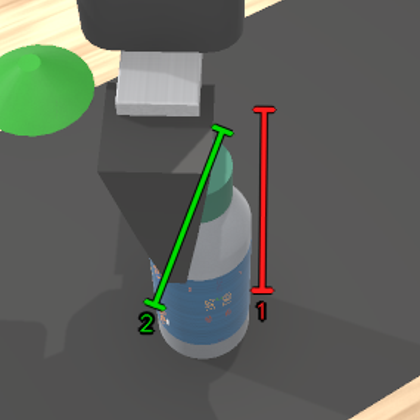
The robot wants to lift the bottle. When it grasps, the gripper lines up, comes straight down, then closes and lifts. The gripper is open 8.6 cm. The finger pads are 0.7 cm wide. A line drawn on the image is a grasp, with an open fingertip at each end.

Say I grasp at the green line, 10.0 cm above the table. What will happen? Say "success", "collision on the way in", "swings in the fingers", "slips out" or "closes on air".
success
